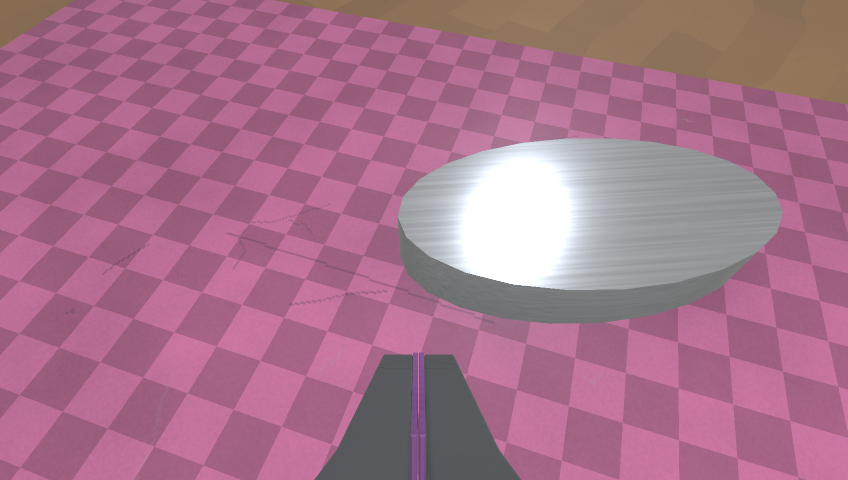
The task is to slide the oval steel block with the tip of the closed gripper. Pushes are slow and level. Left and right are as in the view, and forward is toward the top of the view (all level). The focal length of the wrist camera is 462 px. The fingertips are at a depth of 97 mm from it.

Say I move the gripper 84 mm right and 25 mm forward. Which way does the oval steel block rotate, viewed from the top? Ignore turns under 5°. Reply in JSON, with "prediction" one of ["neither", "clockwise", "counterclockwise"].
{"prediction": "neither"}
